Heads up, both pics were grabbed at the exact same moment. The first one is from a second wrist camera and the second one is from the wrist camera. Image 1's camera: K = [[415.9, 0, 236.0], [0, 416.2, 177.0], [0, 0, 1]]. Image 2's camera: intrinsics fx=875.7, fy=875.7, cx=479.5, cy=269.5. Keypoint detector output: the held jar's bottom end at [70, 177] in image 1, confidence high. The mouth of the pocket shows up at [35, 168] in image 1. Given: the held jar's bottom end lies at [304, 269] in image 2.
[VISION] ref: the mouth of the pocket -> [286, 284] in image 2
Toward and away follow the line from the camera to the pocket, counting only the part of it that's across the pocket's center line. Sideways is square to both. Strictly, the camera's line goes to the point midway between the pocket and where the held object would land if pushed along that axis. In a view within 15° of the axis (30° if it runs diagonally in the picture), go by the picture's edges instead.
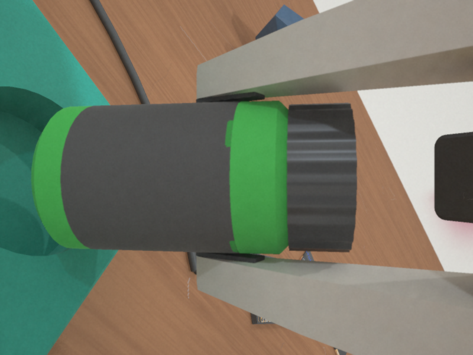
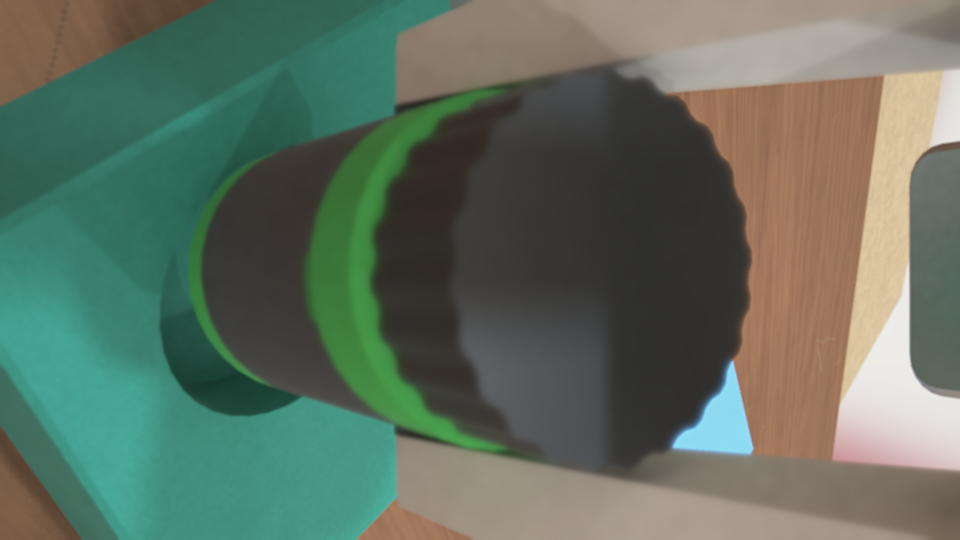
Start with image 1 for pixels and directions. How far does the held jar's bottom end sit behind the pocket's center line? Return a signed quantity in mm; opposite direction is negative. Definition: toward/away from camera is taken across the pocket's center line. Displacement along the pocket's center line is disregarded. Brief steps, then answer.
Image 1: leading end at [70, 177], pocket at [35, 168]
Image 2: leading end at [304, 269], pocket at [286, 284]
Let g be the gap along the axis, d the offset away from image 1's camera, and s the offset downward in image 1
s ≈ 5.4 mm
In image 1 it looks 5.2 mm out along the axis: 0.62 g + 0.78 d - 0.03 s = 5.2
In image 2 it looks 1.3 mm out along the axis: 0.71 g - 0.51 d - 0.48 s = 1.3
Solving: g = 6.6 mm, d = 1.6 mm
Answer: 1.6
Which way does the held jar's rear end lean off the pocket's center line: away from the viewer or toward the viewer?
Away
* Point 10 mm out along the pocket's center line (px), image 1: [62, 154]
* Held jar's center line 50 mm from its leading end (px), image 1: [287, 177]
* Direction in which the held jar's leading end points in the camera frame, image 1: [-0.99, 0.00, 0.16]
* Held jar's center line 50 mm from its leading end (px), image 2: [524, 269]
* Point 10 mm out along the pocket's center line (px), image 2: [334, 306]
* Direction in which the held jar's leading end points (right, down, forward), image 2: [-0.55, 0.00, 0.83]
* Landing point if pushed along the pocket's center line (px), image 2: [273, 255]
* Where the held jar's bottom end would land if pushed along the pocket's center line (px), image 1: [52, 185]
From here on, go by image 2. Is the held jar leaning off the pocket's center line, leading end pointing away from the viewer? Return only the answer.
Yes
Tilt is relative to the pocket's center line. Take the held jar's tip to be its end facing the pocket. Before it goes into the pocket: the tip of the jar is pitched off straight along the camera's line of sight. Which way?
Away from the lens
